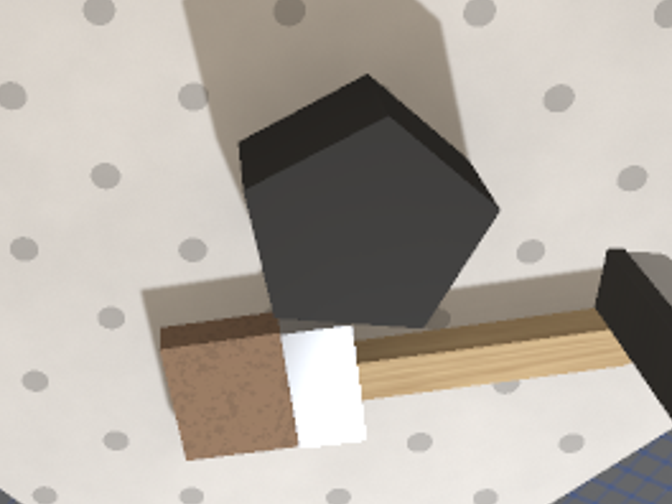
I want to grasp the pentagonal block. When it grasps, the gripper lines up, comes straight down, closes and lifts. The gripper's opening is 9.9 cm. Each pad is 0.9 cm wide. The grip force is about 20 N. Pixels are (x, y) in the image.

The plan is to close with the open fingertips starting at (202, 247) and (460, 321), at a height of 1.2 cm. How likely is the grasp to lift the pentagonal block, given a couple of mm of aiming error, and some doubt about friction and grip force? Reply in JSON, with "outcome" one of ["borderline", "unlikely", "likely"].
{"outcome": "borderline"}
